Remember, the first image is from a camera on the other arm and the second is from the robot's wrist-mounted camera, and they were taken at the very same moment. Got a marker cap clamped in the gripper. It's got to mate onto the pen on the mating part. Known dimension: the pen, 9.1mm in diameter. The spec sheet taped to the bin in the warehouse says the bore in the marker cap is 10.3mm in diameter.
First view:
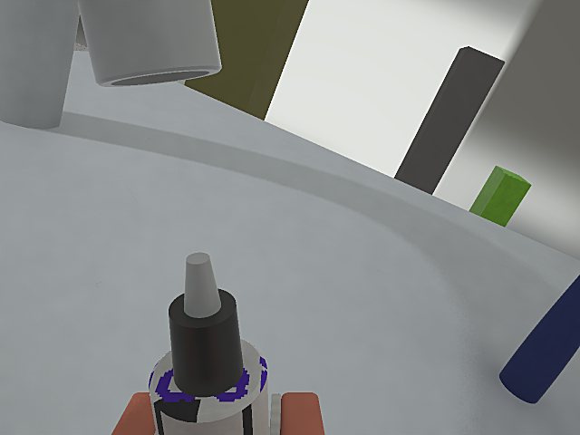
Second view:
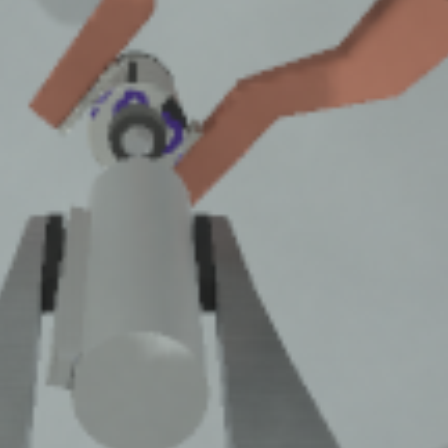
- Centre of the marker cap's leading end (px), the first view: [161, 78]
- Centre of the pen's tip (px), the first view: [197, 258]
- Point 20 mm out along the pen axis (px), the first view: [180, 82]
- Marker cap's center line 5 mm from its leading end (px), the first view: [151, 29]
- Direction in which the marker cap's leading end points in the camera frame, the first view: [0.14, 0.96, 0.23]
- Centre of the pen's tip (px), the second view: [138, 147]
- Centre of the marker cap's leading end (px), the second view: [138, 205]
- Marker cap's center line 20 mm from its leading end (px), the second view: [139, 273]
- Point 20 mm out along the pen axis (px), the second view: [139, 167]
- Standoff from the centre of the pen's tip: 19.9 mm
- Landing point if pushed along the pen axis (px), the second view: [137, 181]
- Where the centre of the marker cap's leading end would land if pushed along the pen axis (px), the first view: [180, 243]

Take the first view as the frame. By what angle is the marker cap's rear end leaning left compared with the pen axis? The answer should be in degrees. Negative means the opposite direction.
5.0

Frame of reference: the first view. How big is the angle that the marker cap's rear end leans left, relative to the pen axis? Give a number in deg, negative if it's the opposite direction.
5.0

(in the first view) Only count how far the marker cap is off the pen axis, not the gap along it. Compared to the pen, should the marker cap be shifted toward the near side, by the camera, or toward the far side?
Toward the near side, 4.4 mm.

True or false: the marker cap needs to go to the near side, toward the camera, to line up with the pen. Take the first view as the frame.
True

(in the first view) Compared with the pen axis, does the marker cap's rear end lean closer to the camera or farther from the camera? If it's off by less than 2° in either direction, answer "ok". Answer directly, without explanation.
Farther

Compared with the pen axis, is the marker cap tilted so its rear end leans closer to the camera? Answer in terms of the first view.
No

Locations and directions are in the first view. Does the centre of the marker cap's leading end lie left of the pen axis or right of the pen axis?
Left
